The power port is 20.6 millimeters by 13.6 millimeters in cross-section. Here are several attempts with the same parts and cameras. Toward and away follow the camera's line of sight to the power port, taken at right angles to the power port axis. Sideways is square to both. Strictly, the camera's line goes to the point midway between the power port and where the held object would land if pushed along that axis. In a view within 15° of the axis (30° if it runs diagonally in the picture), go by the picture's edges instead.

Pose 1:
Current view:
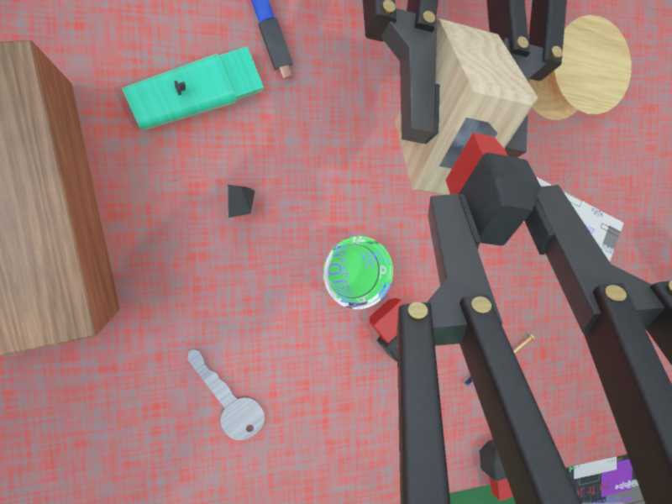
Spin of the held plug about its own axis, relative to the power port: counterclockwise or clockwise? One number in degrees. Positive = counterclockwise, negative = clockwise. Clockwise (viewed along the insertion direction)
0
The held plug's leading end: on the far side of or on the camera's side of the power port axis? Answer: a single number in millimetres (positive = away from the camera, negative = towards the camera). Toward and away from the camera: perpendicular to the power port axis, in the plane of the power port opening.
0
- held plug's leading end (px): [475, 160]
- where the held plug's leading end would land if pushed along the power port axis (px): [470, 147]
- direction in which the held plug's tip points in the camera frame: [-0.07, -0.76, 0.65]

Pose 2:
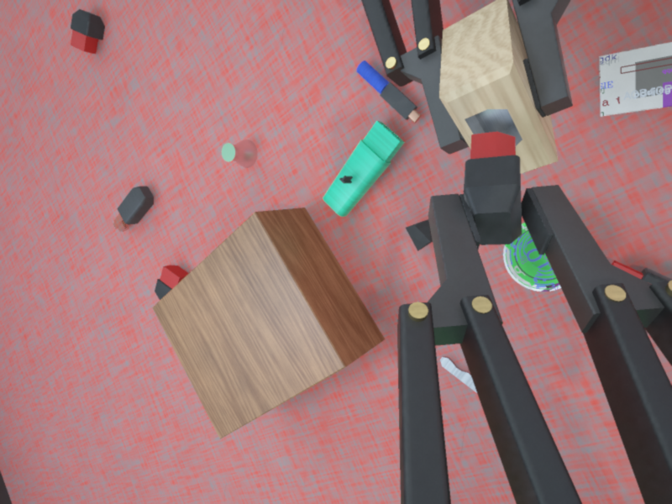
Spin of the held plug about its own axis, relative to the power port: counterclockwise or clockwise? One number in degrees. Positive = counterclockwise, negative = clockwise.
-18
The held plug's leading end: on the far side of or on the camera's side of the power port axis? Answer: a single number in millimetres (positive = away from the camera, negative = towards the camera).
-2
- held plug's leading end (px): [494, 154]
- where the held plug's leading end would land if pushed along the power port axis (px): [493, 128]
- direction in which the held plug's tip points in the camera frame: [0.19, -0.83, 0.52]
